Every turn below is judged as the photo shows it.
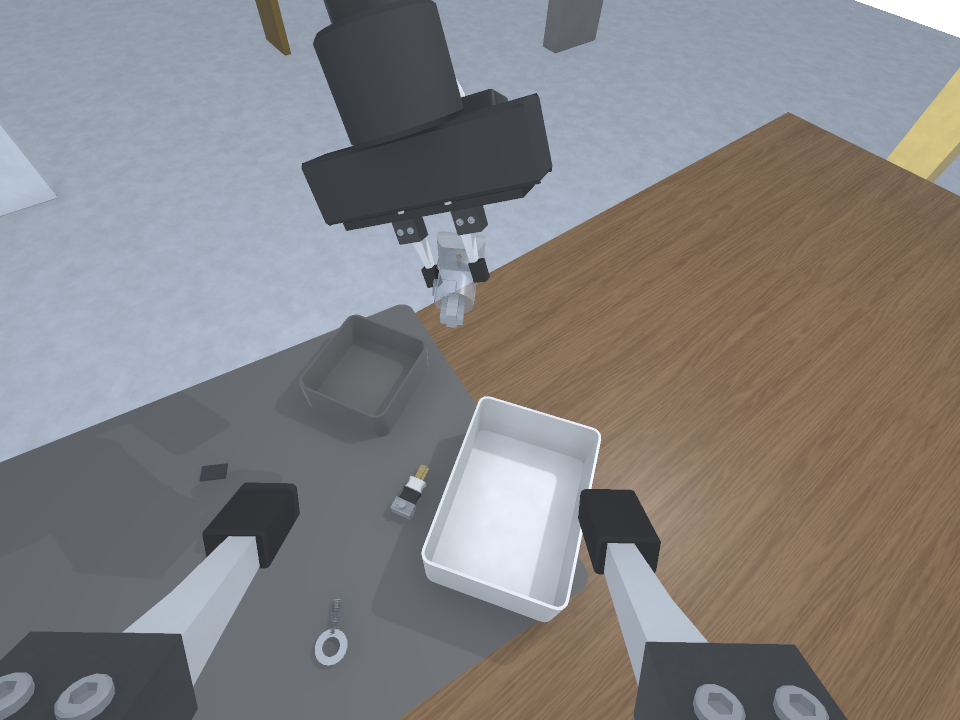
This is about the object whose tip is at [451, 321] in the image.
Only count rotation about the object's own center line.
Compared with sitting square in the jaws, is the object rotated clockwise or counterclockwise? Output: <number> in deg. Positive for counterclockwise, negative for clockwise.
-26
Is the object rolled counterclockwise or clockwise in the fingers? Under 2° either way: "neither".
Clockwise
